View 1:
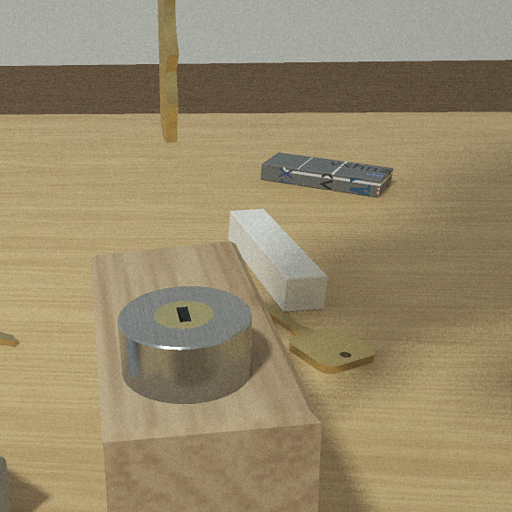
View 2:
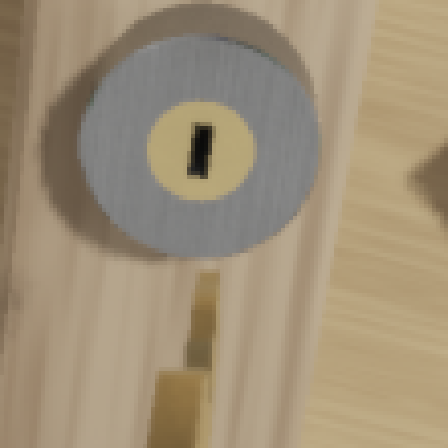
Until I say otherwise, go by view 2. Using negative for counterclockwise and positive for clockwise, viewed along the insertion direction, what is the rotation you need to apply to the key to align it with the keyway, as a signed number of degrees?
+9°

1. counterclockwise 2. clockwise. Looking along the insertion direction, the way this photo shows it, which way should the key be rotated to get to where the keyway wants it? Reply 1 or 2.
2

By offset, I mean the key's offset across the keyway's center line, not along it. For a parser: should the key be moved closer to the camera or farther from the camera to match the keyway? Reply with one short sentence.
It should be moved farther from the camera.

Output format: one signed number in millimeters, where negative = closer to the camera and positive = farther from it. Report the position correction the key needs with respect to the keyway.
2.4

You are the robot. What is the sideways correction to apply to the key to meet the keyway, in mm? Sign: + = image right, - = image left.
-1.3 mm

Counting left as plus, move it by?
1.3 mm

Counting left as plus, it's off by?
-1.3 mm

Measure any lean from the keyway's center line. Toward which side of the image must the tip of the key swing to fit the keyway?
Left

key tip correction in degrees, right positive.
-2
